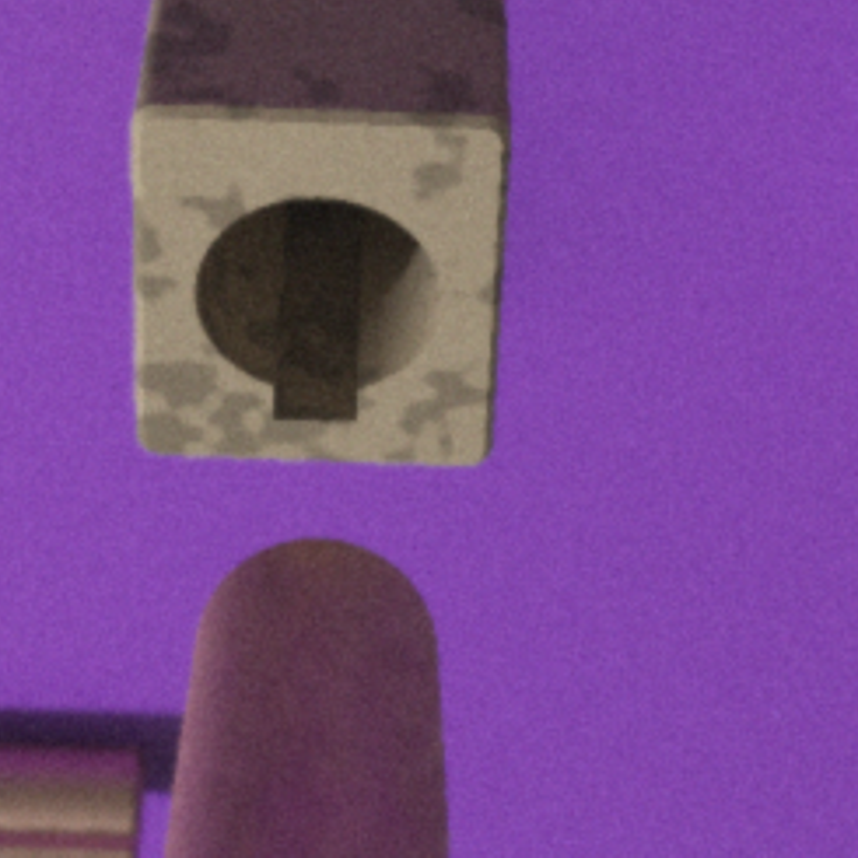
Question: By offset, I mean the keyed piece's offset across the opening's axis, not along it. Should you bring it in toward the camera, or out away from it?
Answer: In toward the camera
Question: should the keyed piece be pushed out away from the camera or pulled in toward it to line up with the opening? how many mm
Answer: pulled in toward the camera, 4 mm
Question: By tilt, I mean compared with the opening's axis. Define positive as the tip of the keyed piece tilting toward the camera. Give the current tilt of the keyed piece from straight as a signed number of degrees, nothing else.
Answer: -22
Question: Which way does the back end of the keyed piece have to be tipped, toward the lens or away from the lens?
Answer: Away from the lens
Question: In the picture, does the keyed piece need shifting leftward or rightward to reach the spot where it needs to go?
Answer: It needs shifting leftward.
